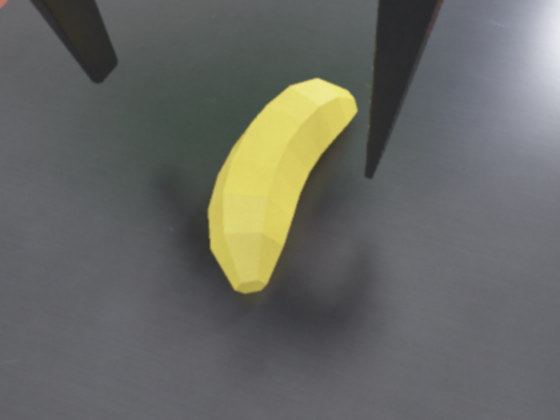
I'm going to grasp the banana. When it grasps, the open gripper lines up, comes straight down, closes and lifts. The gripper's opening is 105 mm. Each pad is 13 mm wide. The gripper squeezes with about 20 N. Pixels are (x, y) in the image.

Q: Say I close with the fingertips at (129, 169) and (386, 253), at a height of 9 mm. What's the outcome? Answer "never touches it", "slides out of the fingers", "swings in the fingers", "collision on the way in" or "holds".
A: holds
